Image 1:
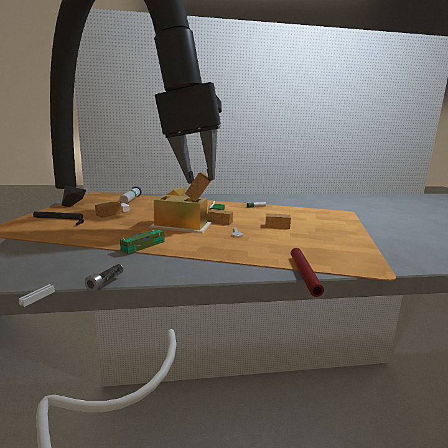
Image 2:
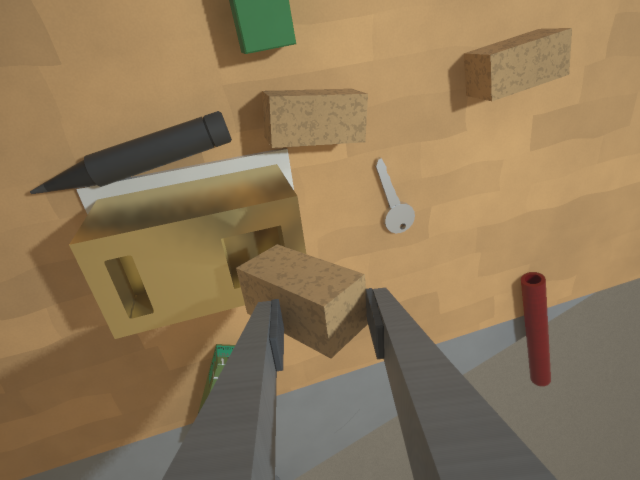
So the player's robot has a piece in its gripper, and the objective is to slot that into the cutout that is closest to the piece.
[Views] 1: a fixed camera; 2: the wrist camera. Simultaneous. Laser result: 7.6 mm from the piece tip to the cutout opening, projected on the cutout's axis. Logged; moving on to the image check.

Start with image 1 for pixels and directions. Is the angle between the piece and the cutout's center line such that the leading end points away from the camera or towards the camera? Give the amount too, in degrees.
10 deg away
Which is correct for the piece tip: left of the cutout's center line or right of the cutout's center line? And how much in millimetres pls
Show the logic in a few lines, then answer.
Leading end at (191, 196), cutout at (192, 200)
Gap along the axis ≈ 7.6 mm
Pushed straight in, it lands at (191, 200)
Its miss has a component of 0.9 px left
Scale that way ≈ 0.58 px/mm
Offset = 0.9 / 0.58 = 1.6 mm
=> 1.6 mm left
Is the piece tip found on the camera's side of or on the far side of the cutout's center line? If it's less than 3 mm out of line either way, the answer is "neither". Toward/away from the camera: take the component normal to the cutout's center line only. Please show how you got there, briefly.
Image 1: leading end at (191, 196), cutout at (192, 200)
Image 2: leading end at (262, 278), cutout at (257, 257)
Let g be the gap along the axis, d the offset away from image 1's camera, and s the offset to the right in image 1
s ≈ -1.6 mm
In image 1 it looks 6.2 mm out along the axis: 0.97 g + 0.23 d = 6.2
In image 2 it looks 8.6 mm out along the axis: 0.49 g - 0.84 d - 0.23 s = 8.6
Solving: g = 7.7 mm, d = -5.3 mm
=> Camera's side
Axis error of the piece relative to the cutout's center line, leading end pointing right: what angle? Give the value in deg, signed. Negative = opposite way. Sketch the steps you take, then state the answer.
Leading end at (191, 196)
30 mm back along its center line: (201, 182)
If it were straight, that would be at (191, 179)
The difference has a component of 9.4 px right
At about 0.59 px/mm, that's 9.4 / 0.59 = 15.9 mm
Its back end leans asin(15.9 / 30) = 32° that way, so its leading end points left
=> -32
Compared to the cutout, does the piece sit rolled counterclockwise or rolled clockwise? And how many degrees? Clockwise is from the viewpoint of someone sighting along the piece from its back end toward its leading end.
1 deg clockwise
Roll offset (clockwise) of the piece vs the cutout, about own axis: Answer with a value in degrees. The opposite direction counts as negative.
1
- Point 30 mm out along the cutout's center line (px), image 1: (192, 182)
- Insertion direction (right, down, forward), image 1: [-0.03, 0.96, 0.29]
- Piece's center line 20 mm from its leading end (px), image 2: (297, 294)
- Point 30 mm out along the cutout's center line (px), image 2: (268, 299)
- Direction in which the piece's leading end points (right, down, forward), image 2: [-0.75, -0.22, 0.63]
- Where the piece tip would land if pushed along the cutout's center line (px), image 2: (259, 269)
